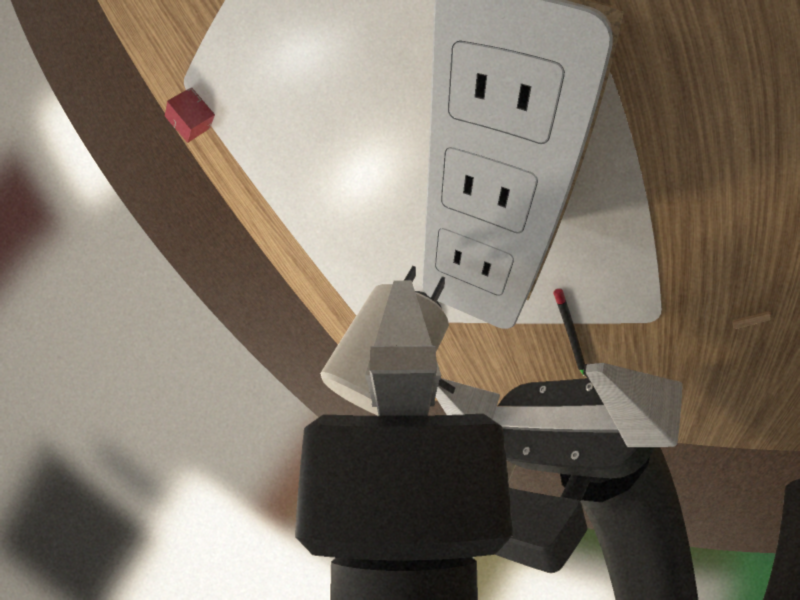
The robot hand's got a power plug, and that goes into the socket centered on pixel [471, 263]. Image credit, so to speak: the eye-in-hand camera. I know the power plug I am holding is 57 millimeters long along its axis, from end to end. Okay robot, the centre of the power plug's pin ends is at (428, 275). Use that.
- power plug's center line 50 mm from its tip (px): (368, 383)
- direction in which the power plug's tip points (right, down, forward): [0.45, -0.77, 0.45]
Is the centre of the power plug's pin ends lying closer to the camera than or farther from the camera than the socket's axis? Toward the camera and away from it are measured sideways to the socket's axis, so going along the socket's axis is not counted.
farther
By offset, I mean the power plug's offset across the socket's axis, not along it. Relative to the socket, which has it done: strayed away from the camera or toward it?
away
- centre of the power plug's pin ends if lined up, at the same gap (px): (460, 282)
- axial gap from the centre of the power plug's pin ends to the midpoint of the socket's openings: 11.4 mm
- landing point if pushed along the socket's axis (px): (441, 257)
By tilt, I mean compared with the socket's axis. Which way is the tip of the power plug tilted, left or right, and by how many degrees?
Left, 4.0 degrees
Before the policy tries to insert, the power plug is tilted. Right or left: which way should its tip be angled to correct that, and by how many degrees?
Right, 4.0 degrees
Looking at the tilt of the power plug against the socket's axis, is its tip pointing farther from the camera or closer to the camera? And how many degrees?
closer, 4.6°
